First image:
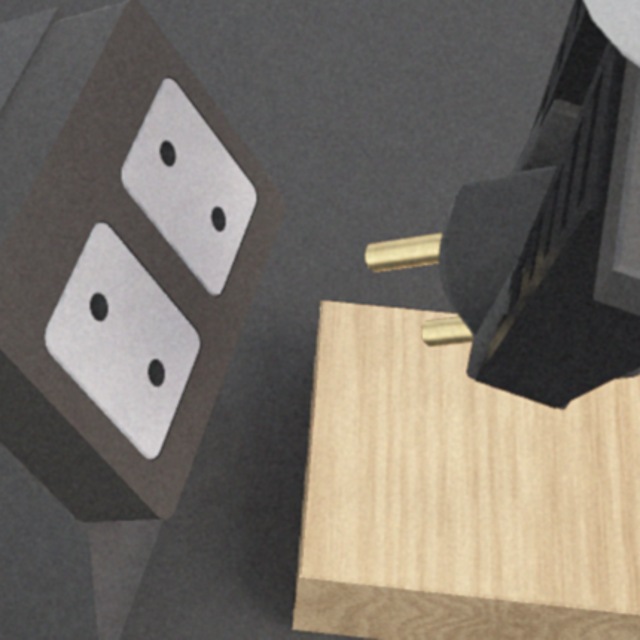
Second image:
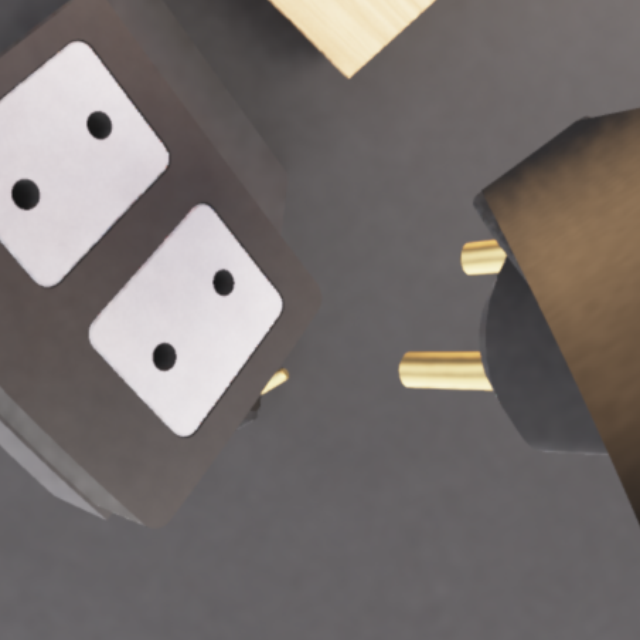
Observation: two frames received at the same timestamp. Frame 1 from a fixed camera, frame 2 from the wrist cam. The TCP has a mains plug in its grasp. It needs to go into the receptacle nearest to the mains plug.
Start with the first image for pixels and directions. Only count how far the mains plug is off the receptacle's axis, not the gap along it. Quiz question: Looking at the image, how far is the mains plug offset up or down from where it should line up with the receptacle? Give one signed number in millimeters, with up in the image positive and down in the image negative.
+2 mm
